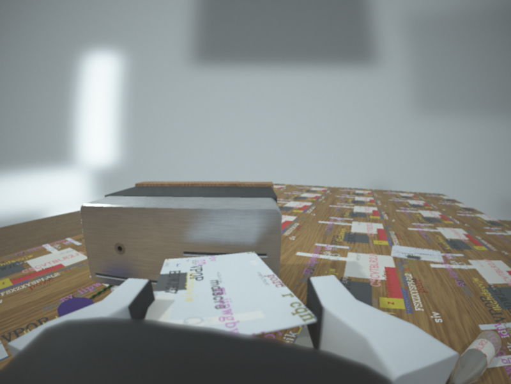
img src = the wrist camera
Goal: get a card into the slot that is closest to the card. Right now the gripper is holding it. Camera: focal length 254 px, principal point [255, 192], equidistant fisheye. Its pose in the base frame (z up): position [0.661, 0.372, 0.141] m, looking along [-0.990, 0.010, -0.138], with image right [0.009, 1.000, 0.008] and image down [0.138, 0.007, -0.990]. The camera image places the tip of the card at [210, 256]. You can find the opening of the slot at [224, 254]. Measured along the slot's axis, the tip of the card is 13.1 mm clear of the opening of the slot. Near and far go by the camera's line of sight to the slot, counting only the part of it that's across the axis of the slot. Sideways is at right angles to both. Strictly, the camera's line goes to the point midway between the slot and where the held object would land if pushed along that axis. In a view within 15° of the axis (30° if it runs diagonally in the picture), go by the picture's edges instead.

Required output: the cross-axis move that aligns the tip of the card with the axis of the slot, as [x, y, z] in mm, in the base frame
[0.0, 7.0, -3.9]

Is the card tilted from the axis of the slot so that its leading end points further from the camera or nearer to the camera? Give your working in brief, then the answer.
Leading end at [210, 256]
50 mm back along its center line: [218, 289]
If it were straight, that would be at [191, 300]
The difference has a component of 17.3 px nearer to the camera
At about 1.96 px/mm, that's 17.3 / 1.96 = 8.8 mm
Its rear end leans asin(8.8 / 50) = 10° that way, so its leading end points further from the camera
Answer: Further

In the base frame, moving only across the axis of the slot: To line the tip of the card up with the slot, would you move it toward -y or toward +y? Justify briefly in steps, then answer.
Move to the right ≈ 7.9 mm, along [0.00, 0.94, -0.34]
Move further from the camera ≈ 1.3 mm, along [0.00, -0.34, -0.94]
y: 7.9 × 0.94 + 1.3 × -0.34 = 7.0 mm
Answer: +y

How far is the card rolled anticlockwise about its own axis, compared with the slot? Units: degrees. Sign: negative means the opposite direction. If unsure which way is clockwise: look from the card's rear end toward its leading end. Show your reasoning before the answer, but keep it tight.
Across its leading end, its midline runs from [167, 259] to [251, 252]
Matched to the slot, that would run from [167, 257] to [251, 254]
So it's rolled about 3° anticlockwise
Answer: 3

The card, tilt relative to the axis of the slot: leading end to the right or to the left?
Left

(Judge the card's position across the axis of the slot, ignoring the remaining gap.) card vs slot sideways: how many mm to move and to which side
7.9 mm, right

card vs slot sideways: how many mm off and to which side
7.9 mm, left

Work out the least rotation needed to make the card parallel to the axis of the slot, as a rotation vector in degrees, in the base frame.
[0, 6, -13]
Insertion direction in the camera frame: [-0.01, -0.14, 0.99]
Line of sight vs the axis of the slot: 23 degrees
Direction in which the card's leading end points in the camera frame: [-0.24, -0.03, 0.97]
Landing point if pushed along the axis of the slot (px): [213, 248]
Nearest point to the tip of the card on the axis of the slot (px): [221, 262]
